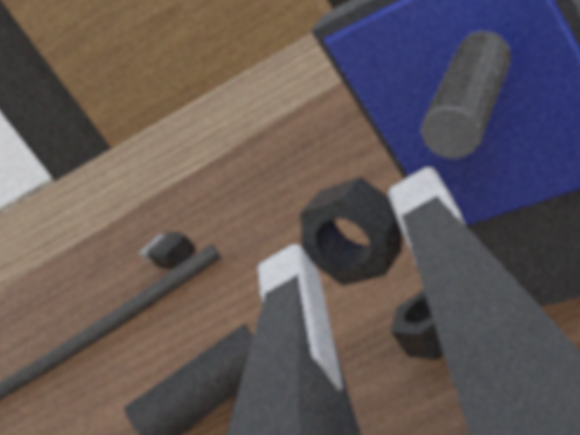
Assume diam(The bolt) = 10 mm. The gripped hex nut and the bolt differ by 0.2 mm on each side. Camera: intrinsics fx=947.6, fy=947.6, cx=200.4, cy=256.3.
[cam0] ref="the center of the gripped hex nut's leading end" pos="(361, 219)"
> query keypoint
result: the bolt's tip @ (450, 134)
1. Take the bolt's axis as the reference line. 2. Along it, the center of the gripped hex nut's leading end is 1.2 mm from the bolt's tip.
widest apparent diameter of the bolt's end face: 60 px
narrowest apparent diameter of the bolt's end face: 50 px
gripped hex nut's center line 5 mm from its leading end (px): (350, 234)
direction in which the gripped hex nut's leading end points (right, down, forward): [0.50, -0.53, 0.69]
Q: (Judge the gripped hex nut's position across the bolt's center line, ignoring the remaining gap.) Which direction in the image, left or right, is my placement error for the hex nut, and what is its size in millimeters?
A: Left, 7.6 mm
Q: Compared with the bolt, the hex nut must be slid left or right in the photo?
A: Right
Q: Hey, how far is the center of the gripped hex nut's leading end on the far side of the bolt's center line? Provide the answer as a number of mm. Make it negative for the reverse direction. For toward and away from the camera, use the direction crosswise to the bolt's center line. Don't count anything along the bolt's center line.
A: 22.9
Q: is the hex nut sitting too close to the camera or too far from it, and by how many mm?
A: too far from the camera, 22.9 mm
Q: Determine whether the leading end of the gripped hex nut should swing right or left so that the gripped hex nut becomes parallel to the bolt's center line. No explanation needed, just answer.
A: left
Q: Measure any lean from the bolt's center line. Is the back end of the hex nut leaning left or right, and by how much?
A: Left, 7°
